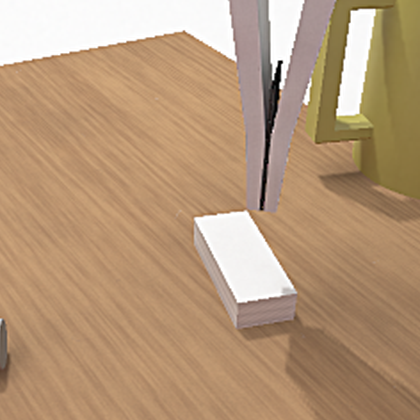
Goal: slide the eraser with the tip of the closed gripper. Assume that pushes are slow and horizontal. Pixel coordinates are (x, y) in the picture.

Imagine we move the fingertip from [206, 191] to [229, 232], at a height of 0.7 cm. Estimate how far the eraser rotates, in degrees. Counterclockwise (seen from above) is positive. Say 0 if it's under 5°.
0
